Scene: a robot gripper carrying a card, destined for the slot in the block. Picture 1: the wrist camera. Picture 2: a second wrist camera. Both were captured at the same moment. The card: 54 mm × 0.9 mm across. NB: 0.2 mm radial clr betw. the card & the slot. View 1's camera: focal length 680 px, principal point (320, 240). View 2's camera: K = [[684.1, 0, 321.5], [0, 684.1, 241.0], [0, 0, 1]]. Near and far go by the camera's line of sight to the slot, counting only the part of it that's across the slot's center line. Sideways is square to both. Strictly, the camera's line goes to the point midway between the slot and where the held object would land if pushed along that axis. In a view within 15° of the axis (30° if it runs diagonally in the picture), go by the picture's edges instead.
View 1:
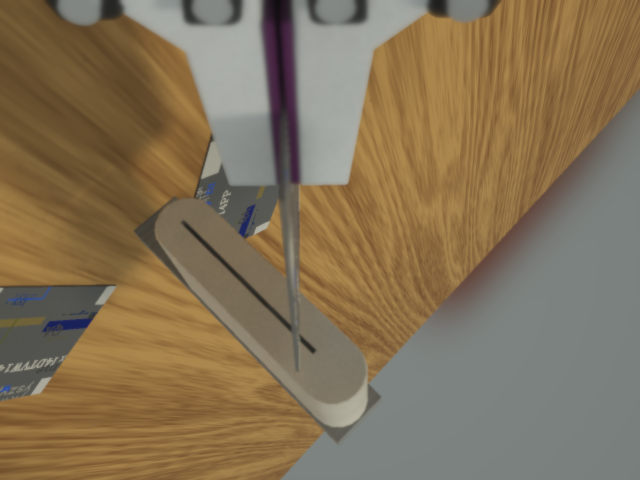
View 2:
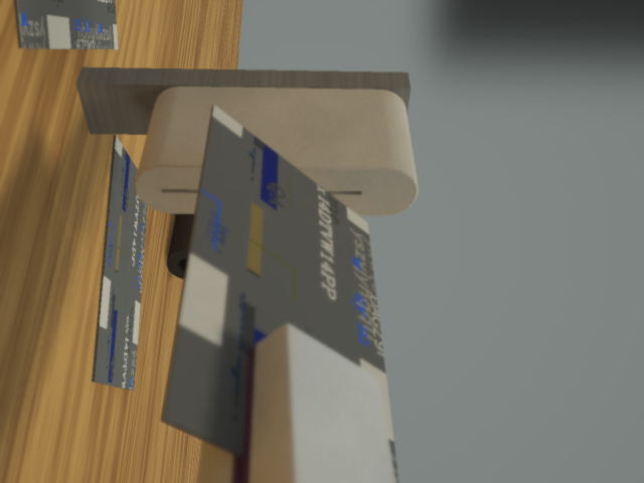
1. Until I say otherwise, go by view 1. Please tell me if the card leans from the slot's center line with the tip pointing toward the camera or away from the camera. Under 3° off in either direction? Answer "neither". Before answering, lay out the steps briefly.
If it were straight, the card would be seen about 22° from end-on
It's seen about 24° from end-on
Its tail end leans 24 - 22 = 2° away from the camera, so its tip points toward the camera
=> neither
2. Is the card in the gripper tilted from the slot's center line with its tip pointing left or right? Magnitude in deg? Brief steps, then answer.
Tip at (297, 272)
30 mm back along its center line: (294, 220)
If it were straight, that would be at (285, 225)
The difference has a component of 10.4 px right
At about 4.39 px/mm, that's 10.4 / 4.39 = 2.4 mm
Its tail end leans asin(2.4 / 30) = 5° that way, so its tip points left
=> Left, 5°
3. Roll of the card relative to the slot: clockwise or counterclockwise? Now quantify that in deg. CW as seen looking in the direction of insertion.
Clockwise, 44°
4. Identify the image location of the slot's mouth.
(245, 283)
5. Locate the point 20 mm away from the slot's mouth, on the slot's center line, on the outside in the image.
(231, 255)
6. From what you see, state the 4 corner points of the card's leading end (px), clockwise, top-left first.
(296, 190), (299, 190), (299, 366), (295, 366)
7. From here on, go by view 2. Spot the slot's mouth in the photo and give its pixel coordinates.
(262, 192)
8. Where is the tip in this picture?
(295, 168)
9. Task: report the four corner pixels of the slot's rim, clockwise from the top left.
(164, 189), (358, 191), (357, 194), (165, 192)
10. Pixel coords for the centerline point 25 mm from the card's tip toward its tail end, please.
(295, 233)
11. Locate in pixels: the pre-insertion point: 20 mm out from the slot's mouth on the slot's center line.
(258, 246)
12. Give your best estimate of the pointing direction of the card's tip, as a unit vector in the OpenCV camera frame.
[-0.03, -0.68, 0.73]
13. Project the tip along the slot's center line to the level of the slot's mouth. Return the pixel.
(295, 160)
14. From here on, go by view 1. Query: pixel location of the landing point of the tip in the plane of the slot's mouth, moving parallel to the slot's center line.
(298, 277)
